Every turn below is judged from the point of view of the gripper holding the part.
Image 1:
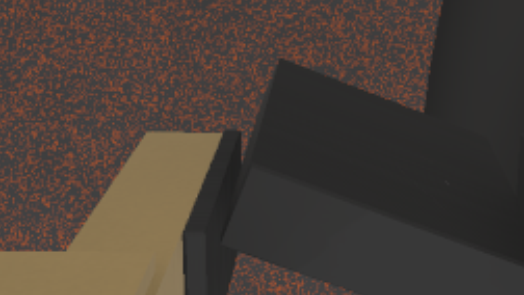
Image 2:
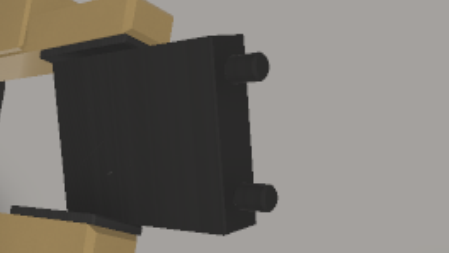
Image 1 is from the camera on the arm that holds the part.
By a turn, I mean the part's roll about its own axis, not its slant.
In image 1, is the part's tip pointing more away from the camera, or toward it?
Away

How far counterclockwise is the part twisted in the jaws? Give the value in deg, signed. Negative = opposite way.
-21
